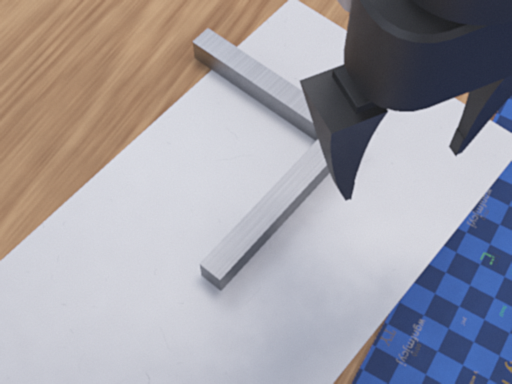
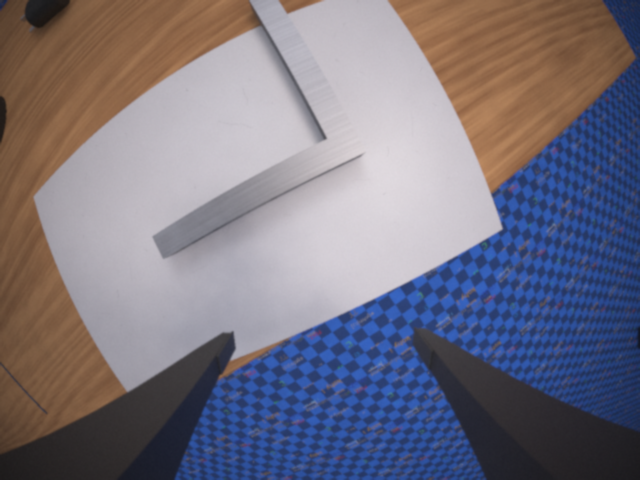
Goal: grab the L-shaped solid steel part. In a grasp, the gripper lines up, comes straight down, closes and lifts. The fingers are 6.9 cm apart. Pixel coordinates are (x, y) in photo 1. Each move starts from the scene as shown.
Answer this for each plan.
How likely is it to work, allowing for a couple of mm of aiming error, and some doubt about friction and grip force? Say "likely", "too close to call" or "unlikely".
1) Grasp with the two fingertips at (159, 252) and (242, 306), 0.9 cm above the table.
unlikely
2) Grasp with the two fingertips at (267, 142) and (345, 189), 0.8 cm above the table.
too close to call
